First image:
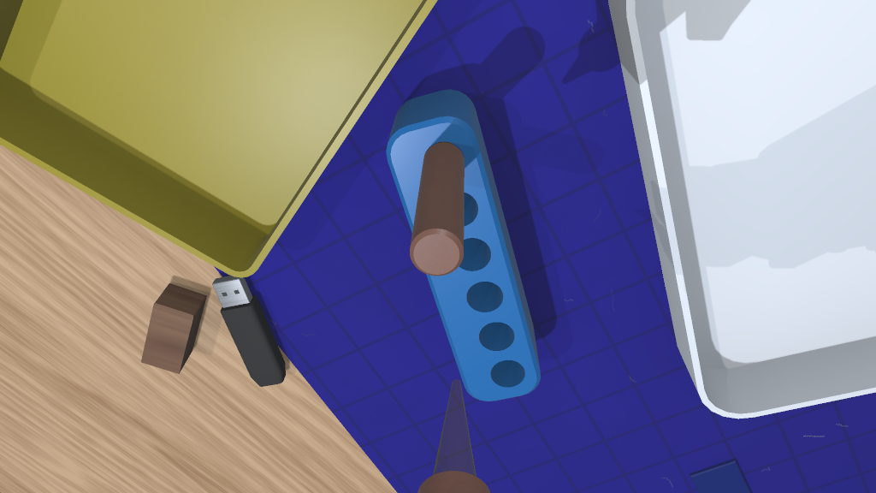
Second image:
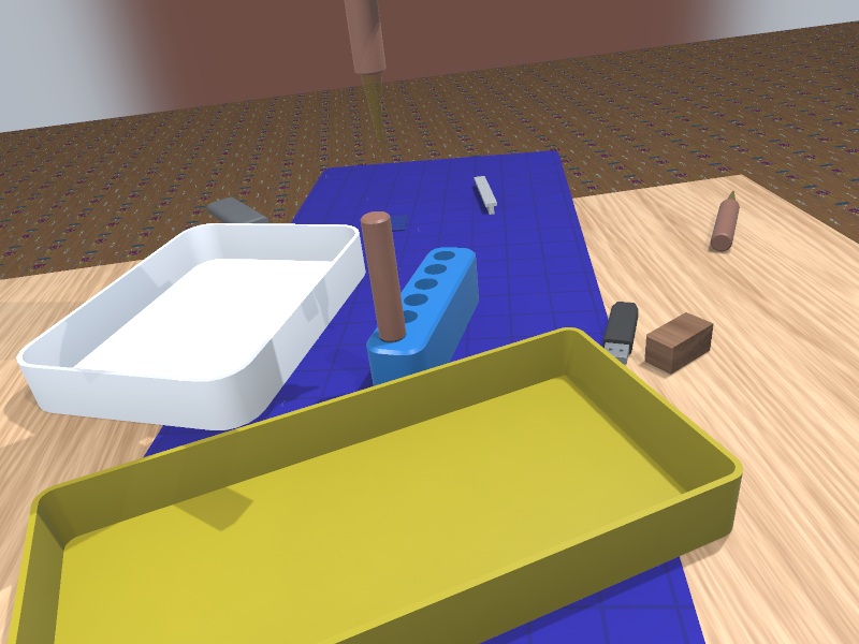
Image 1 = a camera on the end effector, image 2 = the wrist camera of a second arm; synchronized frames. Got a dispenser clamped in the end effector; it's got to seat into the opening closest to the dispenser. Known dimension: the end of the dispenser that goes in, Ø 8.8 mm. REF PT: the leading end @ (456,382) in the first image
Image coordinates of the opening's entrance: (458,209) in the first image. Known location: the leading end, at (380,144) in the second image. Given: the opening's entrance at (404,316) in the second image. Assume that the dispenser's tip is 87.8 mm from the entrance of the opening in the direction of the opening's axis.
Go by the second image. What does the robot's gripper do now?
It's lined up and straight, so slide it straight in.
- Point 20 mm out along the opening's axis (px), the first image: (457,237)
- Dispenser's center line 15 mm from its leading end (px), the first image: (455,431)
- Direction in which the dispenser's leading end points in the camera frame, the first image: [0.04, -0.48, 0.88]
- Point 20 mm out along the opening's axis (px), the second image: (400,281)
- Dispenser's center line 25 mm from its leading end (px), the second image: (372,86)
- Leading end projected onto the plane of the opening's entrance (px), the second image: (404,316)
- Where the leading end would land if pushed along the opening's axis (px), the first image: (459,210)
